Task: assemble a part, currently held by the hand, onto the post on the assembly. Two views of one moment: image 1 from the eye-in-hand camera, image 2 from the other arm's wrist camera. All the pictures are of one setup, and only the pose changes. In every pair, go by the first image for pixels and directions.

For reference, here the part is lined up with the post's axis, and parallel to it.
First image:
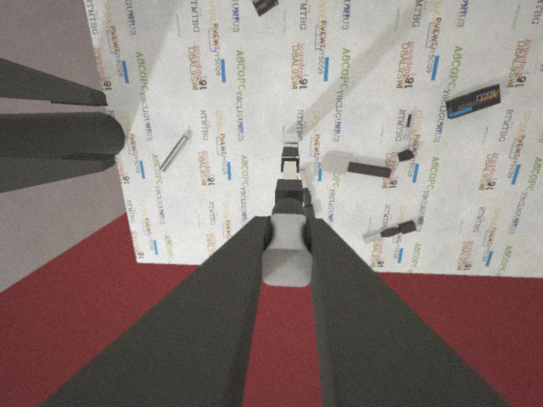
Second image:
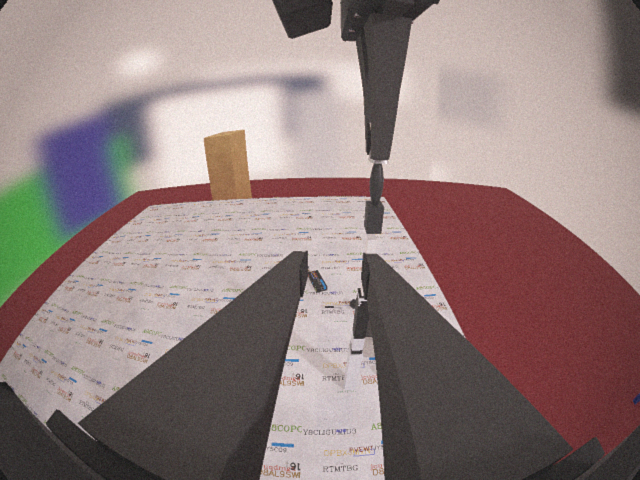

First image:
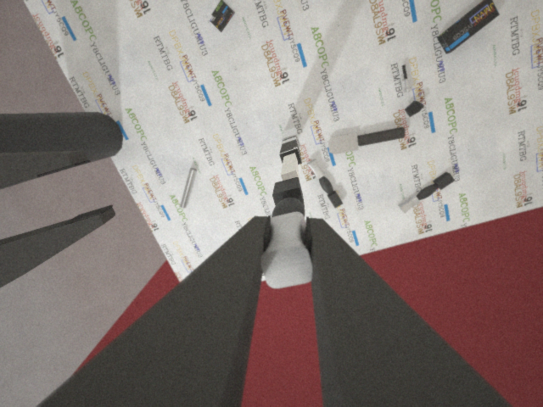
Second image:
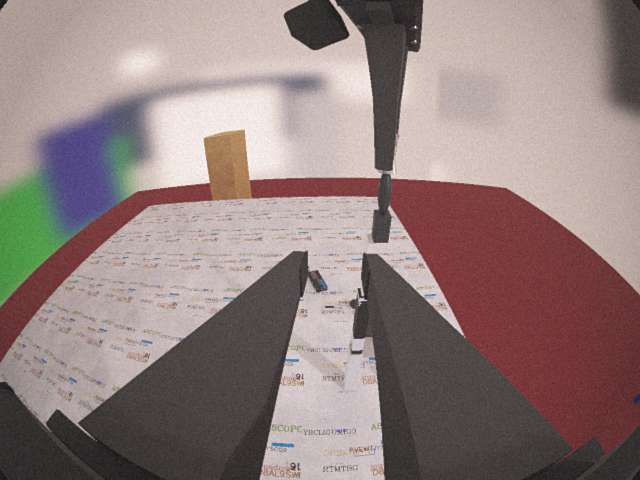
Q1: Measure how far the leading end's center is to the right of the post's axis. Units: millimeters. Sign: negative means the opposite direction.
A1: -0.6

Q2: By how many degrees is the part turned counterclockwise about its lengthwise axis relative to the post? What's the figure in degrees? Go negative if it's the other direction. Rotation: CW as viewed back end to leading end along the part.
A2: -4
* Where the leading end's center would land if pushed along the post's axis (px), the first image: (288, 189)
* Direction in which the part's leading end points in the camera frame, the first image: [0.07, -0.34, 0.94]

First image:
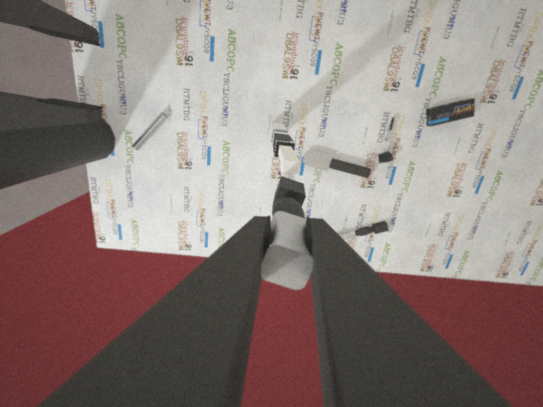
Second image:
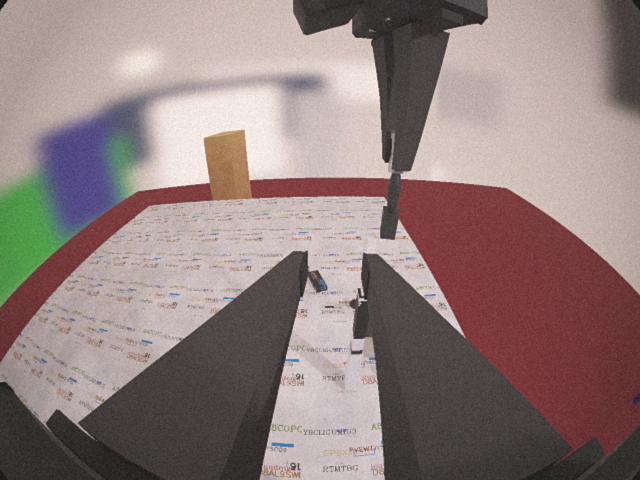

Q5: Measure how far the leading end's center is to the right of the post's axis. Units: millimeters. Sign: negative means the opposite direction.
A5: -5.4

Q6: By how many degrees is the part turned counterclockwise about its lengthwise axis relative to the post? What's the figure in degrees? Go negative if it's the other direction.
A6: -11
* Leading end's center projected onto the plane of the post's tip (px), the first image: (289, 188)
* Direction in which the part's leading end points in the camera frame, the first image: [0.07, -0.34, 0.94]

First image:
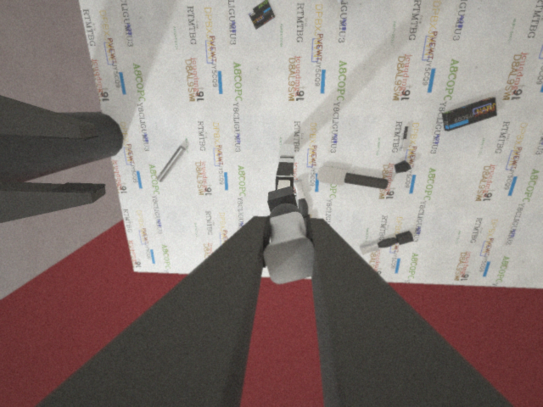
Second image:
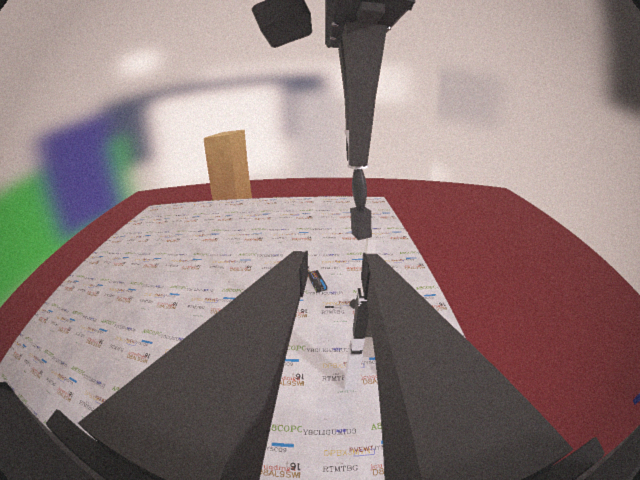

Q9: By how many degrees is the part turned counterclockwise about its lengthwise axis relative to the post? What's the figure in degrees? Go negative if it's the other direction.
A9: 16
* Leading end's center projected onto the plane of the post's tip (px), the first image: (282, 197)
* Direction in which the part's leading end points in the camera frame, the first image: [0.01, -0.25, 0.97]

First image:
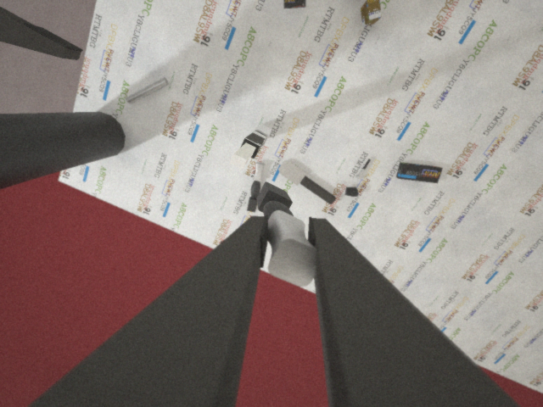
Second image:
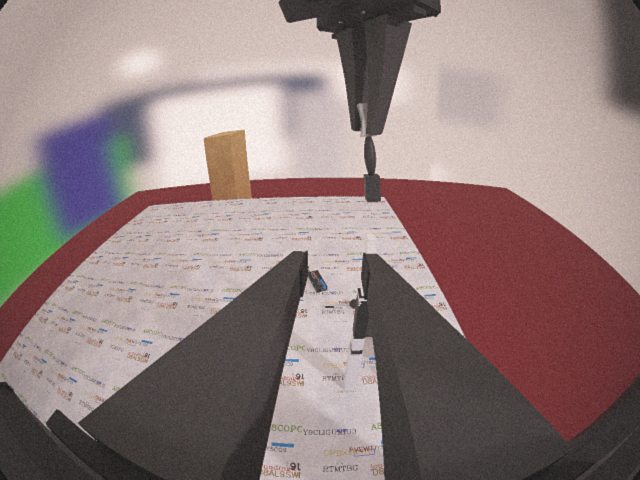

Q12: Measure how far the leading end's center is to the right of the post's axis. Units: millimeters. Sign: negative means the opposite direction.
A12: 24.8

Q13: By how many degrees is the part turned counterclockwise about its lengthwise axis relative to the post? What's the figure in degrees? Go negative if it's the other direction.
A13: -1
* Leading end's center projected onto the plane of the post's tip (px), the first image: (272, 185)
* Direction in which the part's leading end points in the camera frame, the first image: [-0.09, -0.28, 0.96]

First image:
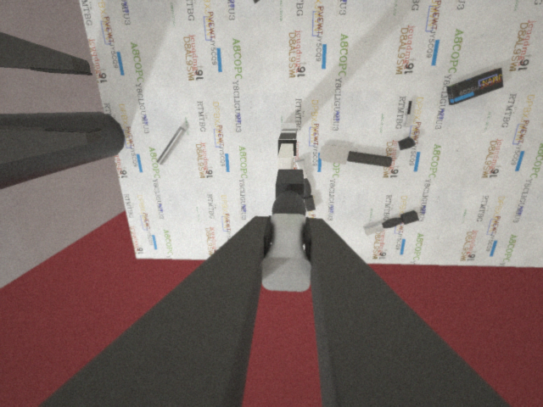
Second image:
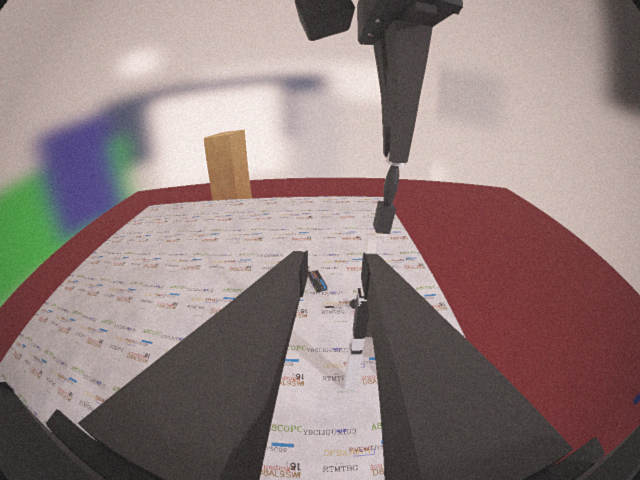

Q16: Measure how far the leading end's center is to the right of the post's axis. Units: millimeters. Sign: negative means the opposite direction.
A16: 3.4

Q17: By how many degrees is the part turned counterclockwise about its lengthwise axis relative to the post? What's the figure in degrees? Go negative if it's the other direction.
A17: 0
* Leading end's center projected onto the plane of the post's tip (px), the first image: (290, 176)
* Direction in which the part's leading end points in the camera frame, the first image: [0.08, -0.44, 0.89]
